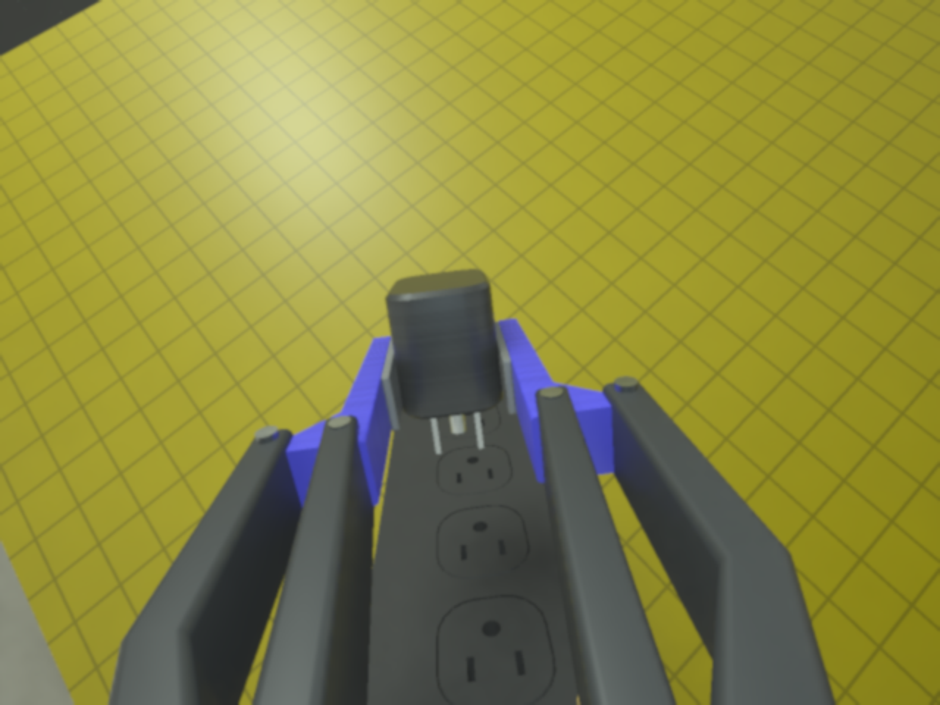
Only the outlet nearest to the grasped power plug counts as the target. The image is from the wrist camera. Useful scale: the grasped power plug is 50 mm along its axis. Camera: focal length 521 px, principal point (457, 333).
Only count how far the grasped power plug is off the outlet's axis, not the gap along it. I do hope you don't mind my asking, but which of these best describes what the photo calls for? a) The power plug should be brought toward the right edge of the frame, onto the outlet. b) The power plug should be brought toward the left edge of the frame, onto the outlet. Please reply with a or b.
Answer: a
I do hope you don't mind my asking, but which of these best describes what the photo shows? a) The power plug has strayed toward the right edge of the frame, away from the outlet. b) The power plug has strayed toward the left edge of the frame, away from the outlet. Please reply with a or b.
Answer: b
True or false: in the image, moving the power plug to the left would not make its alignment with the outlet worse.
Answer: False
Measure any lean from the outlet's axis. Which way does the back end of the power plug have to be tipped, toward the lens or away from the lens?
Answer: Toward the lens
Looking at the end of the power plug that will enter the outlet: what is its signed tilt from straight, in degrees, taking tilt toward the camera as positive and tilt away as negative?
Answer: 6°
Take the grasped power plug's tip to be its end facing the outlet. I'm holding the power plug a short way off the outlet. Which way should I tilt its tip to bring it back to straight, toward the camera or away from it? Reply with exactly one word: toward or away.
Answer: away
